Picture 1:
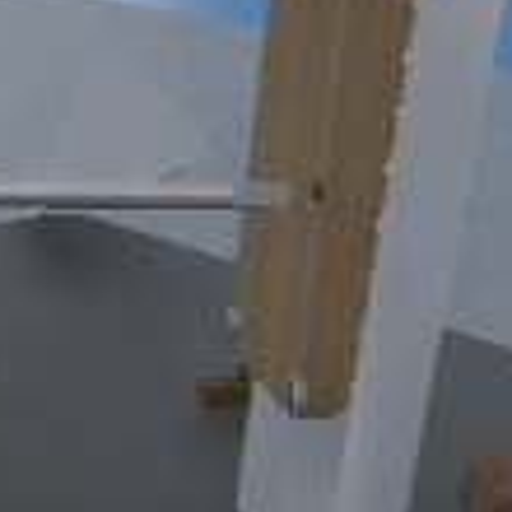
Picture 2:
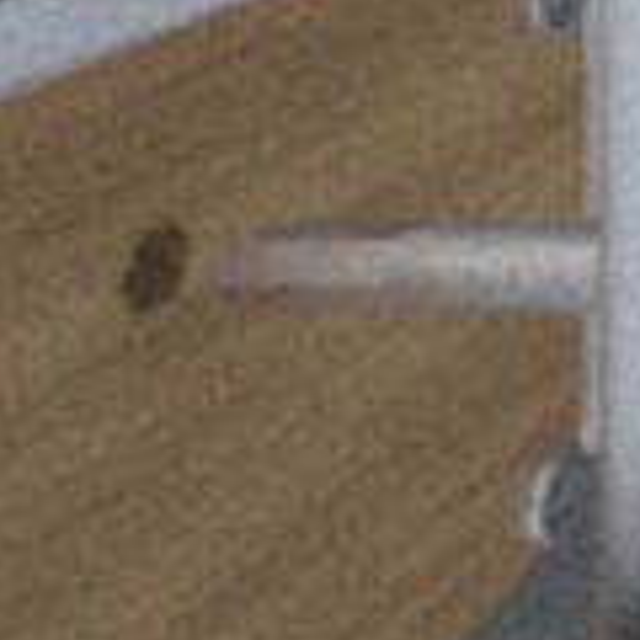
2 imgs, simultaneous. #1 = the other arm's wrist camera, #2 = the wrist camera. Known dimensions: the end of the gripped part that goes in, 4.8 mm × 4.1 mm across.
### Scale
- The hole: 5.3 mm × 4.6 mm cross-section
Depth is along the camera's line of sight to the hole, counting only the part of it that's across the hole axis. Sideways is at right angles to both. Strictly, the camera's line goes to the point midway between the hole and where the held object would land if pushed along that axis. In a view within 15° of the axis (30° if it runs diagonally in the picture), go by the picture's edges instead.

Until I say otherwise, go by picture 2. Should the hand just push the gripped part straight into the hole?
Yes. It's lined up and straight, so slide it straight in.
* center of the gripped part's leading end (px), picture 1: (289,195)
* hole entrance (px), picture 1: (317,196)
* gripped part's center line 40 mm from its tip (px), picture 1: (50,192)
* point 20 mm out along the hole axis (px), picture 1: (199,194)
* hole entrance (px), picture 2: (164,266)
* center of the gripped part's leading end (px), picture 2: (245,266)
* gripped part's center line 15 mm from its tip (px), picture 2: (499,266)
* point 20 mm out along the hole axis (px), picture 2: (504,266)
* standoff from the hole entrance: 0.5 cm
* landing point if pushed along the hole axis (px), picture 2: (164,266)
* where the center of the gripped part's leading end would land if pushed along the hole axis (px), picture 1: (317,196)
